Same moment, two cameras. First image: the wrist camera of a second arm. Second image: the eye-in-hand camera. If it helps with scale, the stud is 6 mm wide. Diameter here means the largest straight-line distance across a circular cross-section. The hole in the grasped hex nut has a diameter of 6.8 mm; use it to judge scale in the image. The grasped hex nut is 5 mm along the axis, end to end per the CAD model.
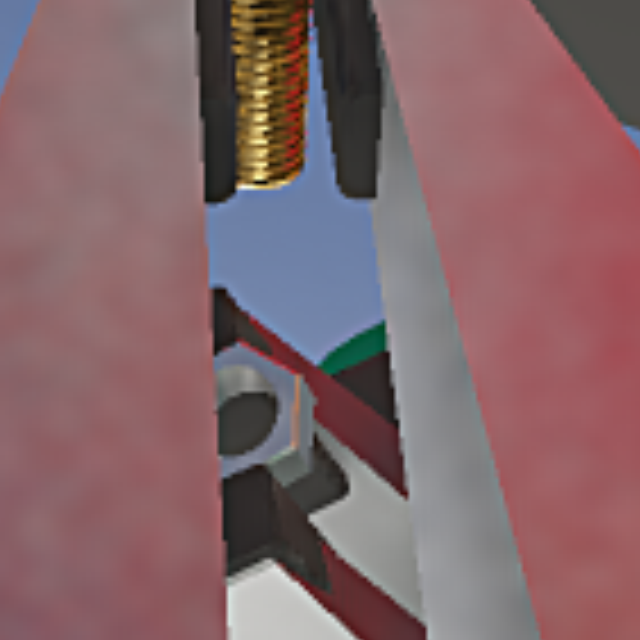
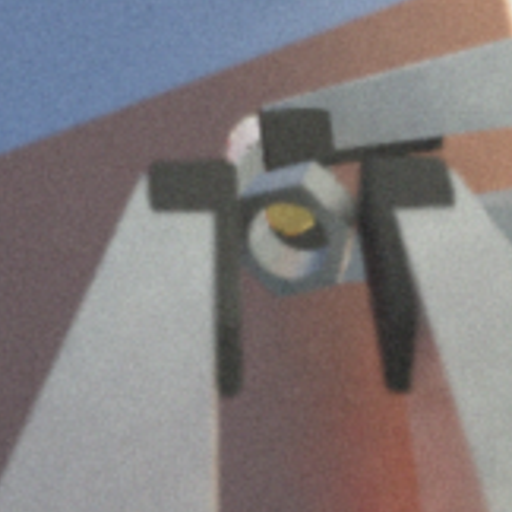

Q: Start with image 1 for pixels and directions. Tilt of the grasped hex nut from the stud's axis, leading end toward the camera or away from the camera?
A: Toward
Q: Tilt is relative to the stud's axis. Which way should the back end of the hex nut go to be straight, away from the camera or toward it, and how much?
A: Toward the camera, 21 degrees.
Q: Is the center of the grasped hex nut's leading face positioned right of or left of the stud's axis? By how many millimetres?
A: Left, 2 mm
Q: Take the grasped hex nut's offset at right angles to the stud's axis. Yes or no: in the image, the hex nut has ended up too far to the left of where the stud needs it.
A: Yes
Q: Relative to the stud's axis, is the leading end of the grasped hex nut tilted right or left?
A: Left
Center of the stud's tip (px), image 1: [260, 162]
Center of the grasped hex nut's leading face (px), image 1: [232, 410]
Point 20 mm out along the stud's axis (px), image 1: [256, 376]
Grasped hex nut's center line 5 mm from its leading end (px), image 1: [249, 434]
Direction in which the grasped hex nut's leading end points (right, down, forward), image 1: [-0.24, -0.58, -0.78]
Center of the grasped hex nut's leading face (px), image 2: [303, 216]
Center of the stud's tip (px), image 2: [290, 206]
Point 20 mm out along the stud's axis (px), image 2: [302, 230]
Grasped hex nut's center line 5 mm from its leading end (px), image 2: [289, 241]
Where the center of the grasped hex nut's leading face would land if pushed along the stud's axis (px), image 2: [289, 191]
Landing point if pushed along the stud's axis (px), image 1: [234, 163]
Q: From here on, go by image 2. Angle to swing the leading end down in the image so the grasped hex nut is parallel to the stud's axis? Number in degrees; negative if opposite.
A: 18
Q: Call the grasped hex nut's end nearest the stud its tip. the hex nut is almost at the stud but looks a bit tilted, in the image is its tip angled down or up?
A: its tip is angled up.
